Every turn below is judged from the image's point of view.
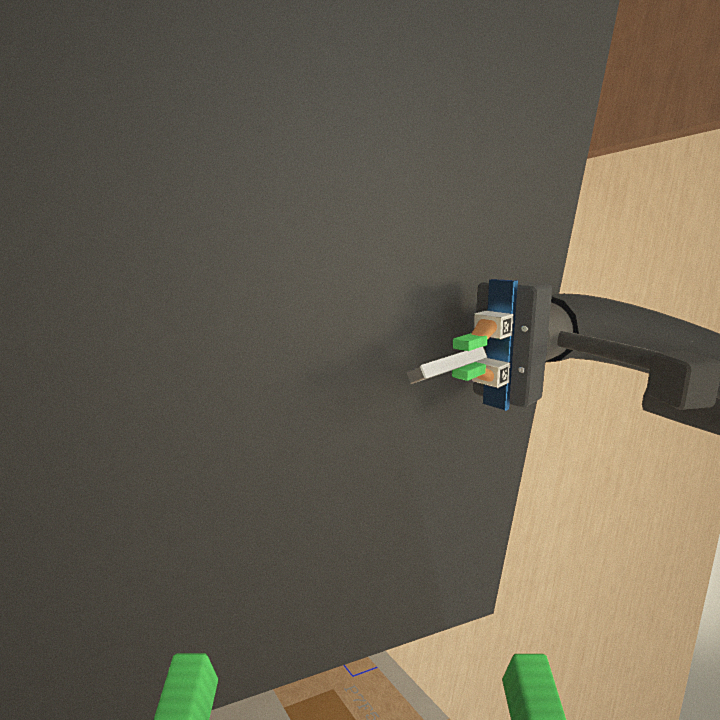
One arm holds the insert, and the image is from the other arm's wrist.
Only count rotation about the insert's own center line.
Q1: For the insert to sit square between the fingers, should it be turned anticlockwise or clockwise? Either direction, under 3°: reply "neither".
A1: Clockwise
